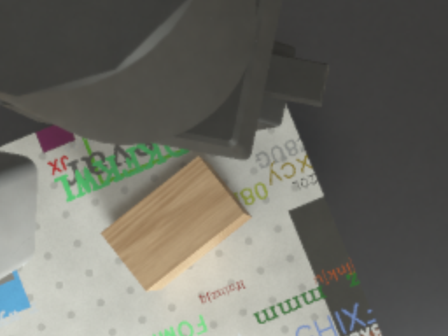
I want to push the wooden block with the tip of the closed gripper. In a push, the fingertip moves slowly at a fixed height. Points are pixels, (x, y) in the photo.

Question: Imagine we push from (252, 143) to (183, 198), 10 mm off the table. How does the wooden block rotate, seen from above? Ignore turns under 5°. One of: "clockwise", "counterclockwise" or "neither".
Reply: counterclockwise
